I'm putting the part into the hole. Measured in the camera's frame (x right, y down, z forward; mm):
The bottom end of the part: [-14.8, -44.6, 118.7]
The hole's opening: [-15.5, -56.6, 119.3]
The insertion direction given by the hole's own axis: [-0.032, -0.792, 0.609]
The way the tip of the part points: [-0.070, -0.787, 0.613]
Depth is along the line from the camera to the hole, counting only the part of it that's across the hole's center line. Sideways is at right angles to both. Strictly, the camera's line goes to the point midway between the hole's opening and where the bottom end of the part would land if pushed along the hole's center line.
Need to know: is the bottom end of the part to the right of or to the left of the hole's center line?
right
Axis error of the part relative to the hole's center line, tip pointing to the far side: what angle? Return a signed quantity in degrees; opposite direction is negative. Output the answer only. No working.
1
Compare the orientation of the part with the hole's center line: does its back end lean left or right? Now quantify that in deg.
2° right
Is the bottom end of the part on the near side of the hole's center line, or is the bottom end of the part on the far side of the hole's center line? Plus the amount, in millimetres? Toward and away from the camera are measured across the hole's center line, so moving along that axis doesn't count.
6.7 mm to the far side
